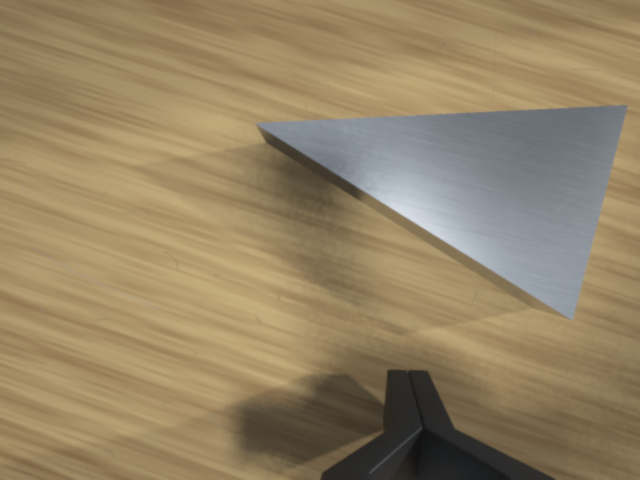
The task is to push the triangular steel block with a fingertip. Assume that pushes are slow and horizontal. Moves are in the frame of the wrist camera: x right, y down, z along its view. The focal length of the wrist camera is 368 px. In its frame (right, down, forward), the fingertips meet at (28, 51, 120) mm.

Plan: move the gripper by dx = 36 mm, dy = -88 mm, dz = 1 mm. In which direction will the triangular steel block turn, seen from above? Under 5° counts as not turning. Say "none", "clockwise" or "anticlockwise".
anticlockwise

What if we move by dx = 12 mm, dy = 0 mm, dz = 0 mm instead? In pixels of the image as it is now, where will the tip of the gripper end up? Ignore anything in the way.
(440, 396)
